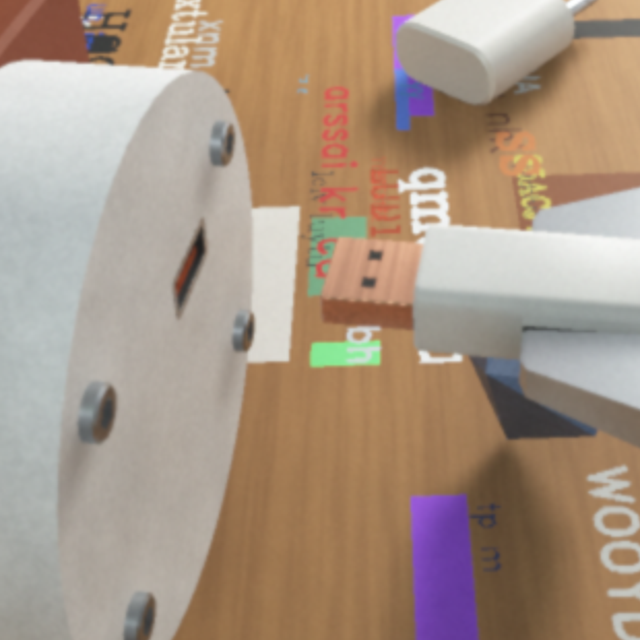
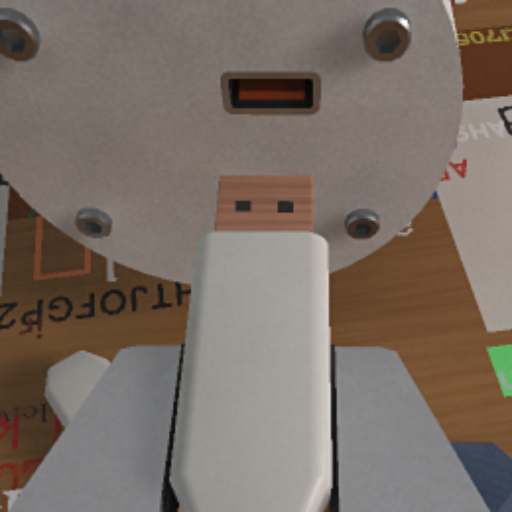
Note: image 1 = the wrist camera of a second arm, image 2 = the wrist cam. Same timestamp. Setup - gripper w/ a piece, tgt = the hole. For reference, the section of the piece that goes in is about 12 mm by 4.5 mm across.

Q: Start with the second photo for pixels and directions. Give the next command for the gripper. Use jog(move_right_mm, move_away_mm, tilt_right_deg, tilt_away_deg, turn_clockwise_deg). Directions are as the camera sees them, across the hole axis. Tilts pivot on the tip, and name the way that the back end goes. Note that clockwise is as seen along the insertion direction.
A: jog(0.0, 0.0, 0, 0, 0)
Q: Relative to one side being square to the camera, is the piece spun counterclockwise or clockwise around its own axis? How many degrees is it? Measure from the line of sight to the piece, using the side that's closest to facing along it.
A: Counterclockwise, 5 degrees
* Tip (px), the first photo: (329, 278)
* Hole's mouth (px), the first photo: (190, 267)
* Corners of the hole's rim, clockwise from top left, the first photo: (201, 224), (205, 251), (179, 312), (174, 284)
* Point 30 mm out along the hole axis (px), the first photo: (416, 285)
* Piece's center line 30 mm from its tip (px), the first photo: (562, 297)
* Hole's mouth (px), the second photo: (271, 93)
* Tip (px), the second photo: (266, 187)
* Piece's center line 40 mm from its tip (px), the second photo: (253, 476)
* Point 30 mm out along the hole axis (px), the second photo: (263, 254)
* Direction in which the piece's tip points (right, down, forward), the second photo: [0.01, -0.89, 0.46]
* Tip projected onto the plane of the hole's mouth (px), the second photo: (271, 93)
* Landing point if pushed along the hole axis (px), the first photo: (190, 267)
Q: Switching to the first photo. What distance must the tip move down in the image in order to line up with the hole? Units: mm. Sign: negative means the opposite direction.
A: 0.0
